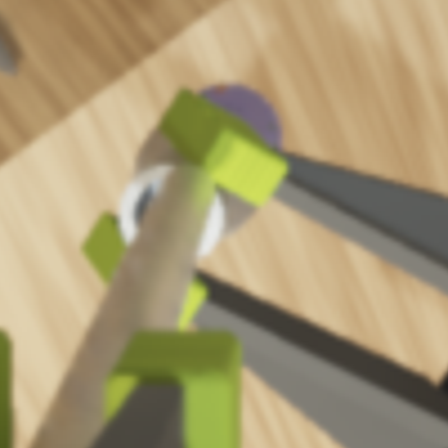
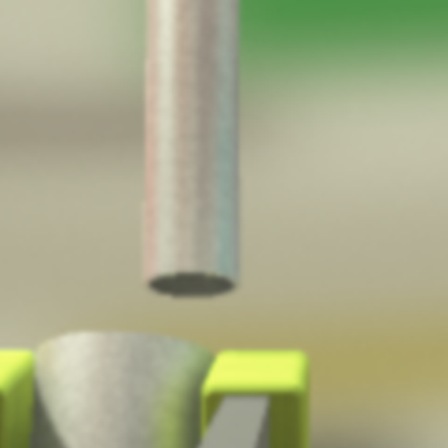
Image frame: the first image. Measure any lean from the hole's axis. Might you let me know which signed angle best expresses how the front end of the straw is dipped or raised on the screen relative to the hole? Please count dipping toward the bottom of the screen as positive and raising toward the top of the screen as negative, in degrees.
-3°

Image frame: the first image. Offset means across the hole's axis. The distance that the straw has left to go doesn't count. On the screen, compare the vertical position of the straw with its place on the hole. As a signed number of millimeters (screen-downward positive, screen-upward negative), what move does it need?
+5 mm

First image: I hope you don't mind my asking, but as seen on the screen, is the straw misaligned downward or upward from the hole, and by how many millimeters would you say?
Upward, 5 mm

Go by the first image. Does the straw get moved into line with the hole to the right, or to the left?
left

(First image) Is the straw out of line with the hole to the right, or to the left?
right

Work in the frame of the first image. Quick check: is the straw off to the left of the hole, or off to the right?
It's off to the right.
